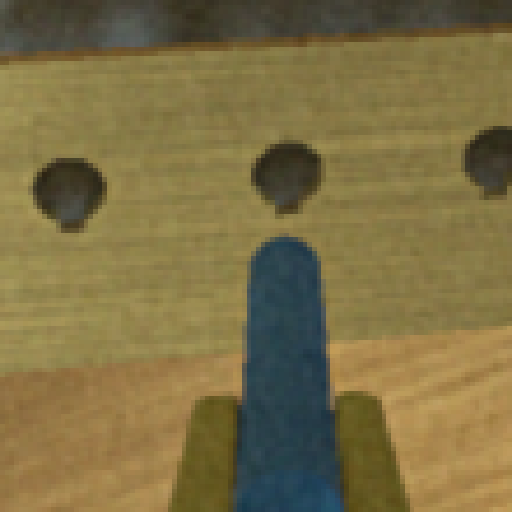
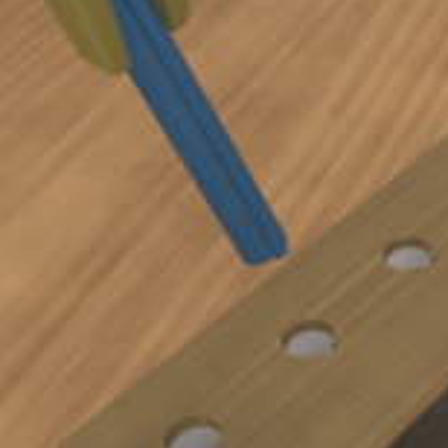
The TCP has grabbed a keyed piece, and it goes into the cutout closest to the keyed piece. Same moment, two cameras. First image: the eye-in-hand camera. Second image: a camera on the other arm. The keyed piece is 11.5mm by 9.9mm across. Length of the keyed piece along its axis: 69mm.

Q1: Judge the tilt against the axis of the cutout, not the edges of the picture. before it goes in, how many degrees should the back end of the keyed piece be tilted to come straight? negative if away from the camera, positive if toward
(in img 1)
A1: -15°

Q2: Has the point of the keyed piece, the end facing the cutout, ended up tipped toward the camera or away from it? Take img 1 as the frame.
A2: Away from it

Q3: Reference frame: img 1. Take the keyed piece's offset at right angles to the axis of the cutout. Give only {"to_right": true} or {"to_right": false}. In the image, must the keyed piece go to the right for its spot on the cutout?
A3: {"to_right": true}

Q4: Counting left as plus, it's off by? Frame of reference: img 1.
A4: 4.2 mm

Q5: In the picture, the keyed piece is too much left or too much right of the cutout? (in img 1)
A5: Too much left

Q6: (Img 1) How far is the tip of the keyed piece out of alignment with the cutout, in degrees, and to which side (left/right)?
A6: 4 degrees, right

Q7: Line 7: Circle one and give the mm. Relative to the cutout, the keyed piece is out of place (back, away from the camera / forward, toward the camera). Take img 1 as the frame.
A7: Forward, toward the camera, 2.1 mm

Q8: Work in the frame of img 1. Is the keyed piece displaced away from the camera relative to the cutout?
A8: No
